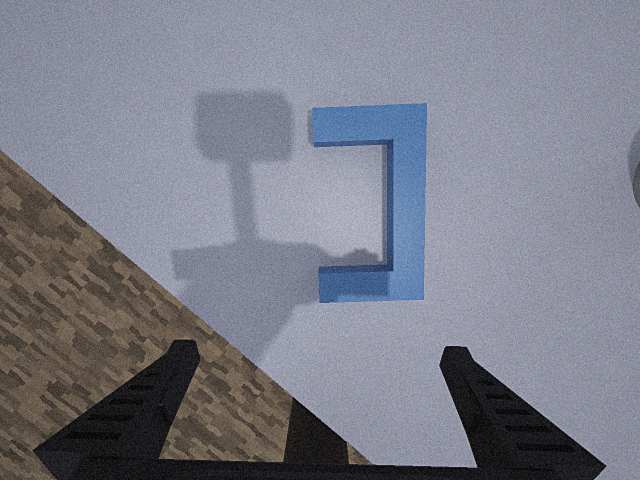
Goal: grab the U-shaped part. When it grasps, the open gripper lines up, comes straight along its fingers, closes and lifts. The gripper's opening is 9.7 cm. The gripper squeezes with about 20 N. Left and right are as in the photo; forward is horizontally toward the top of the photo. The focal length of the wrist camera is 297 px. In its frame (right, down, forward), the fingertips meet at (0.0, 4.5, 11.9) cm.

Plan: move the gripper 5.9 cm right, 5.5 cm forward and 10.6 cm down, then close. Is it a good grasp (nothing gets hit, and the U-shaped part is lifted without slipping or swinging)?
Yes.

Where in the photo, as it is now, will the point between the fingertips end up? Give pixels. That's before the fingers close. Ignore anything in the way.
(403, 205)

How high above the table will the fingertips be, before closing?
1.2 cm

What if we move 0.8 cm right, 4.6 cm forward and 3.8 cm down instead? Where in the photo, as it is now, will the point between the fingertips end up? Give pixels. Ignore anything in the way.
(337, 228)

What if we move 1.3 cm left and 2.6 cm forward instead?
(285, 289)
